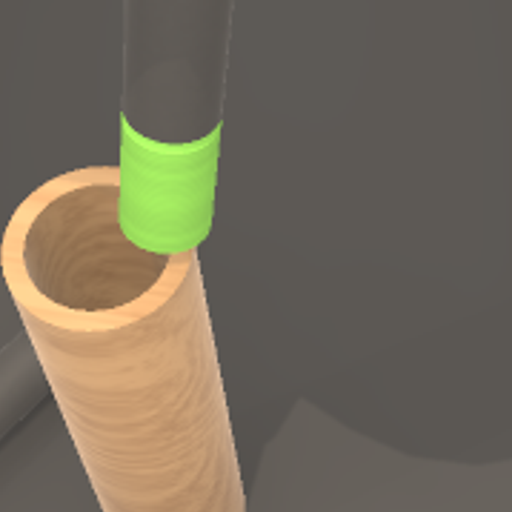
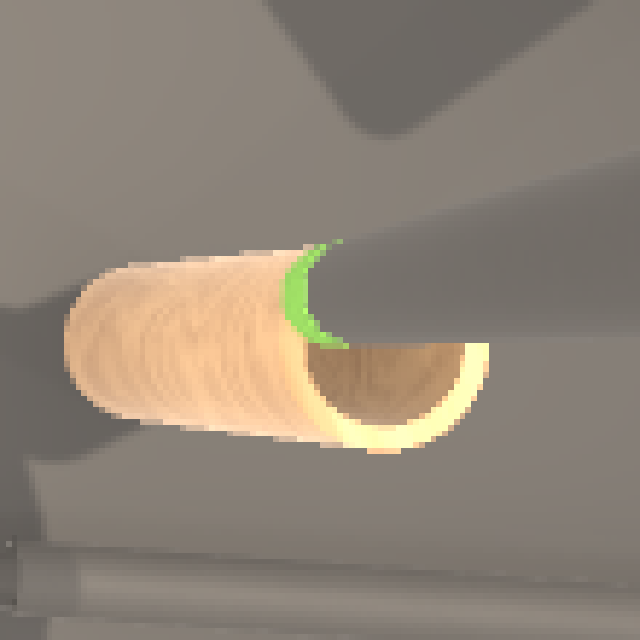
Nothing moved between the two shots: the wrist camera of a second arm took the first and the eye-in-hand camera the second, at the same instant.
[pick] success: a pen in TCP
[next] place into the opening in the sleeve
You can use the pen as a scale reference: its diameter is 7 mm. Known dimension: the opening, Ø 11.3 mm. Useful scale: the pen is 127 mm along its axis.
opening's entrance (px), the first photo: [97, 246]
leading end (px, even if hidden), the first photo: [164, 227]
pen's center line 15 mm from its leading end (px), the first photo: [173, 84]
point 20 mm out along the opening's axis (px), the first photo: [50, 91]
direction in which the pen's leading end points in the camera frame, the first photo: [-0.15, 0.63, 0.76]
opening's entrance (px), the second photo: [384, 346]
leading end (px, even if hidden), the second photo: [332, 295]
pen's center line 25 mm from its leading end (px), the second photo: [395, 285]
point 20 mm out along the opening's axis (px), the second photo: [519, 348]
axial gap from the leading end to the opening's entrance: 1 mm
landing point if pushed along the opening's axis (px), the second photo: [327, 296]
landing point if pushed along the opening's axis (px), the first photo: [166, 233]
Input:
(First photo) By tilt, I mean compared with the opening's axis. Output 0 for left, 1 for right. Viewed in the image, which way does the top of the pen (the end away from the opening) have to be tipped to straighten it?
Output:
0
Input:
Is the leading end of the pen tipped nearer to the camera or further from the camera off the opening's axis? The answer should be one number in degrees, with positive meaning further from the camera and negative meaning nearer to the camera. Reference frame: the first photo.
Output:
-8
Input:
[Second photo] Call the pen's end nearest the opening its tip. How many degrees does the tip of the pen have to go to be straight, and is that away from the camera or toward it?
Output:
13°, toward the camera
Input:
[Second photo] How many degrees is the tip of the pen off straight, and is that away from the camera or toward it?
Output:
13°, away from the camera
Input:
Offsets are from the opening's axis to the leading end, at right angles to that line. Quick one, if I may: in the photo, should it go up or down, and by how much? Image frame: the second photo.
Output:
Down, 4 mm
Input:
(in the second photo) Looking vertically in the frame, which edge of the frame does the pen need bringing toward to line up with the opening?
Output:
The bottom edge
